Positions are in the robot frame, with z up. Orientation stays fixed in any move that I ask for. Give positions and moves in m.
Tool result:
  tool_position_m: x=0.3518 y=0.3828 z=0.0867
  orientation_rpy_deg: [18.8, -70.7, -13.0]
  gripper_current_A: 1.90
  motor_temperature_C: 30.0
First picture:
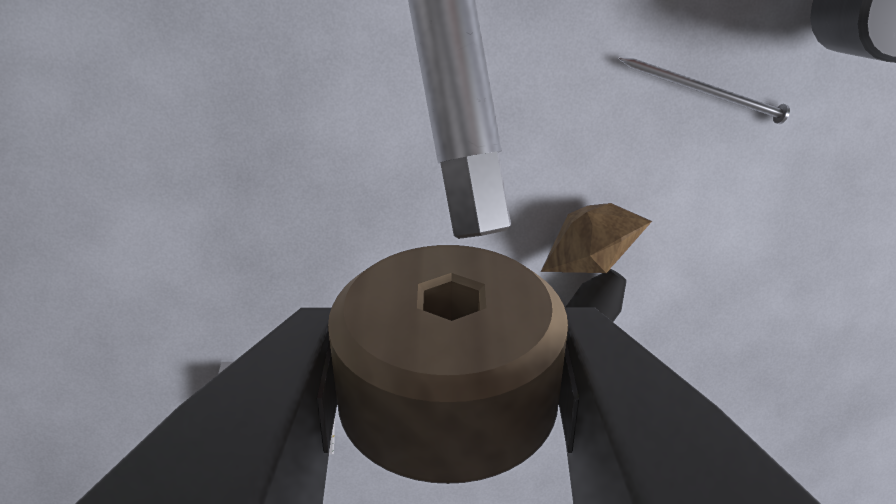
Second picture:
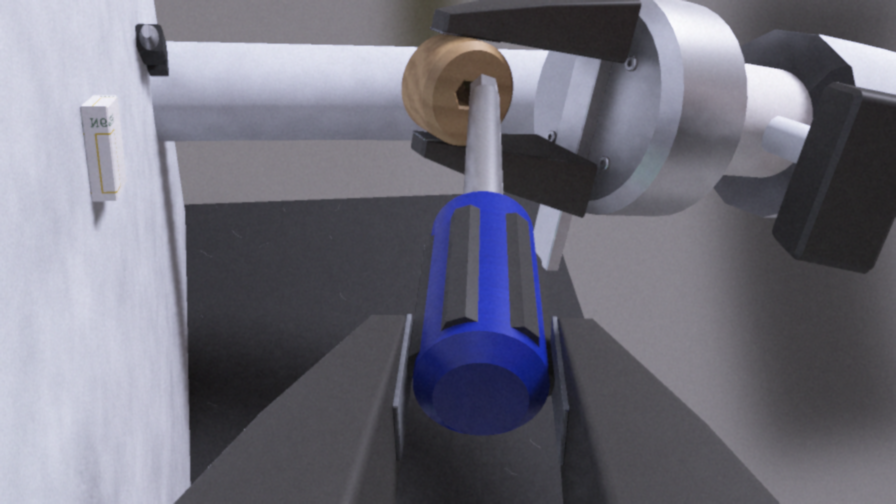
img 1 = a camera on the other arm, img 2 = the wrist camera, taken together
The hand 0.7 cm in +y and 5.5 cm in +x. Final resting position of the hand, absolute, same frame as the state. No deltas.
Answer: x=0.4068 y=0.3898 z=0.0867
